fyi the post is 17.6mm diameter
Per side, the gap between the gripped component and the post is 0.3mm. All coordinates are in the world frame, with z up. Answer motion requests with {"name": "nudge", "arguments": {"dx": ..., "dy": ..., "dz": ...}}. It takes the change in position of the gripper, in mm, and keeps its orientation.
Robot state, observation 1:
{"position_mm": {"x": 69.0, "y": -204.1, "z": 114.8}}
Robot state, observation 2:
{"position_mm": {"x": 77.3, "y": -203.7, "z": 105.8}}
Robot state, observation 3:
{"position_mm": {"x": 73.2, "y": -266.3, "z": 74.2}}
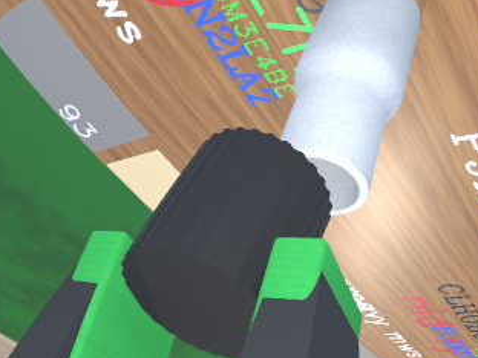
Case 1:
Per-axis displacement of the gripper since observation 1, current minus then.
{"x": 4.2, "y": -62.2, "z": -40.6}

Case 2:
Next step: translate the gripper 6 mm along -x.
{"name": "nudge", "arguments": {"dx": -6.0, "dy": 0.0, "dz": 0.0}}

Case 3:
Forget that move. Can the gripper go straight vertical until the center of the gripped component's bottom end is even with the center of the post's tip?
{"name": "nudge", "arguments": {"dx": 0.0, "dy": 0.0, "dz": -10.4}}
